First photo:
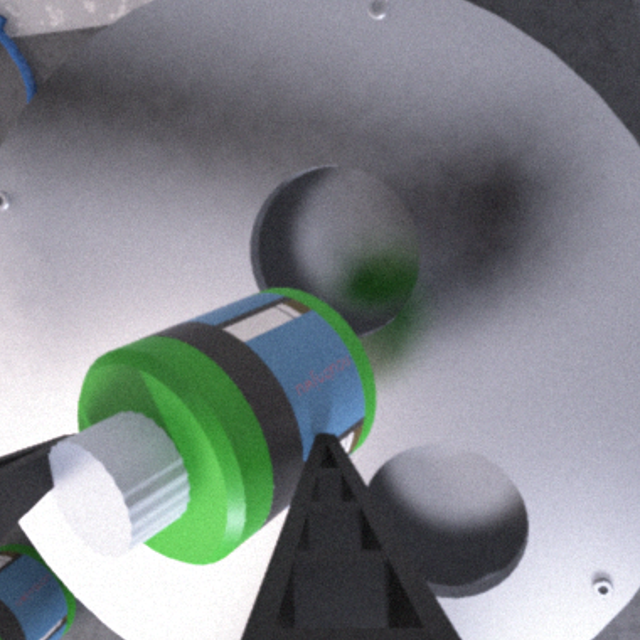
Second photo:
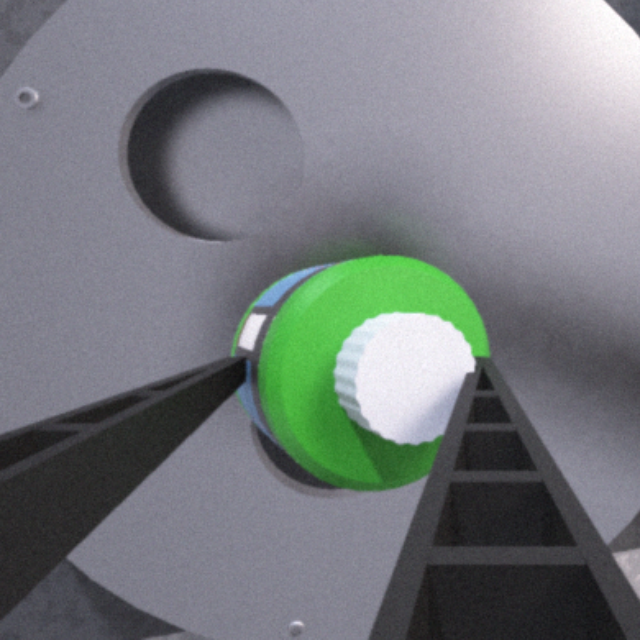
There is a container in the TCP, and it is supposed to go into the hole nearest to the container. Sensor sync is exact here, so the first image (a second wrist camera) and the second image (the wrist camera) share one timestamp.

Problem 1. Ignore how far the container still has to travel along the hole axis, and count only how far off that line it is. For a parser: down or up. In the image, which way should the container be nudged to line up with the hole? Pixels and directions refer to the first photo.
up
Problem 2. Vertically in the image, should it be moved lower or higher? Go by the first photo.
Higher
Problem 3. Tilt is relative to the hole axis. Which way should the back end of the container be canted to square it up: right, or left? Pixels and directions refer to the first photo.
It should be canted right.
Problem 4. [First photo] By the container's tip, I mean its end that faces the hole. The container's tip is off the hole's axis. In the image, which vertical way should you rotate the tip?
Down
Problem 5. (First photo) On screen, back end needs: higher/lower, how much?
Higher, 7°
